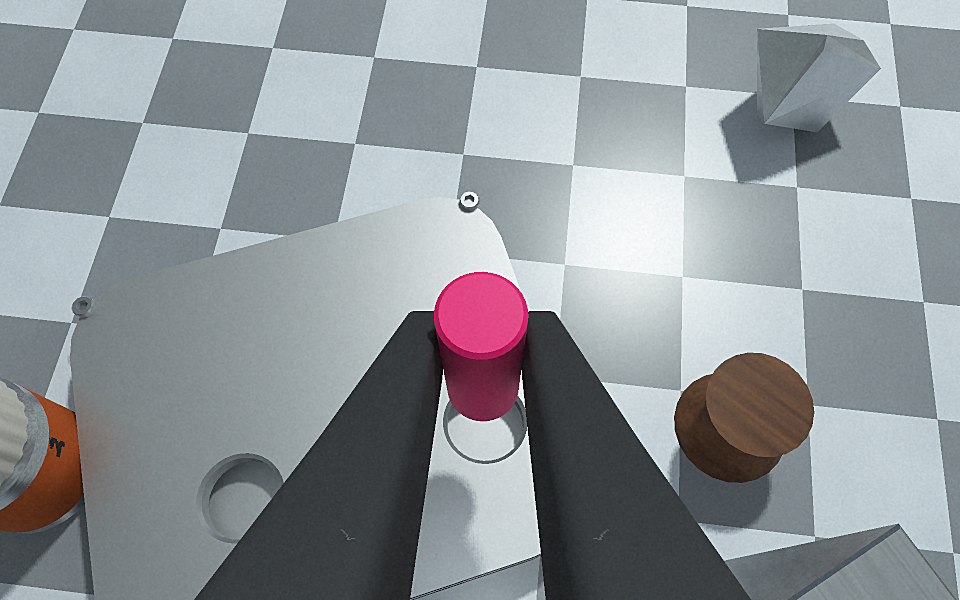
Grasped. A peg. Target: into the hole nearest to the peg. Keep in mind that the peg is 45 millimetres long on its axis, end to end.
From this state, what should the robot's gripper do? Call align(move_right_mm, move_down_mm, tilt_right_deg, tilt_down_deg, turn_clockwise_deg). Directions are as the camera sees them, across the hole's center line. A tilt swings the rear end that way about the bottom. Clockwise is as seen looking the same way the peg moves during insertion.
align(0.4, -0.3, 0, 0, 0)
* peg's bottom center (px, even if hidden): (483, 387)
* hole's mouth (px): (485, 421)
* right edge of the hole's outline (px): (523, 421)
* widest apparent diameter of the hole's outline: 77 px
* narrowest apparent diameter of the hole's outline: 75 px
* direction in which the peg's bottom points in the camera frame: [0.00, 0.39, 0.92]
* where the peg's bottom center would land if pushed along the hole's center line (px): (483, 422)
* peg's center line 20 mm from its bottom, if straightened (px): (482, 359)
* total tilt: 0 degrees
